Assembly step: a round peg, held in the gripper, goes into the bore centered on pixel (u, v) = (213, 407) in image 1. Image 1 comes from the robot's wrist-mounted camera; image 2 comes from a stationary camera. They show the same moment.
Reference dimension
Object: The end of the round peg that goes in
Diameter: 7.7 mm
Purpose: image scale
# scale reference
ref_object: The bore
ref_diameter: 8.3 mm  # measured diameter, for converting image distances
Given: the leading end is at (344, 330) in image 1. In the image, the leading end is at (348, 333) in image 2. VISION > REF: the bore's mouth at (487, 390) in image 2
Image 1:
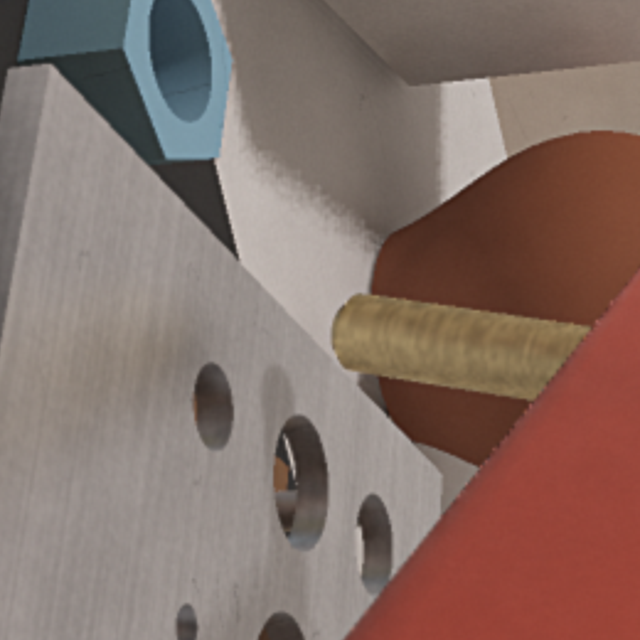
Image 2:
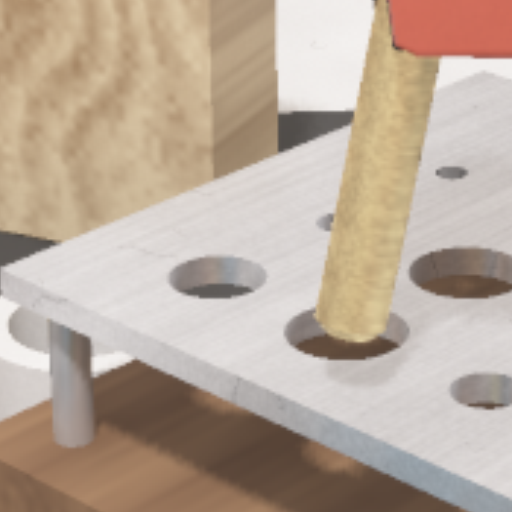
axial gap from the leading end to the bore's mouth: 8 mm
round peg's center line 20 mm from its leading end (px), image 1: (530, 358)
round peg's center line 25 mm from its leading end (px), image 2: (393, 105)
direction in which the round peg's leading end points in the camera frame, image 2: [-0.19, 0.96, 0.22]
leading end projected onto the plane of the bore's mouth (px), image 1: (269, 336)
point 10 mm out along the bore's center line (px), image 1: (316, 399)
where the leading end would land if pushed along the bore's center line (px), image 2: (348, 398)
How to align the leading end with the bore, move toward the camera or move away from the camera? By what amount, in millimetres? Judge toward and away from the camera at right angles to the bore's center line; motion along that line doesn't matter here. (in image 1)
toward, 14 mm
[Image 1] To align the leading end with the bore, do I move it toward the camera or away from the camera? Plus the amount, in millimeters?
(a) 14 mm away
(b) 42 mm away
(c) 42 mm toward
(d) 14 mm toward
d
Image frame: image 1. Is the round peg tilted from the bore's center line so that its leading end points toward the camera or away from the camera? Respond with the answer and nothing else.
away
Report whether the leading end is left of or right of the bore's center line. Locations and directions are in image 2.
left
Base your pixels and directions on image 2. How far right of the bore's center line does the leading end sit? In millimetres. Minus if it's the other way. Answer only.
-15
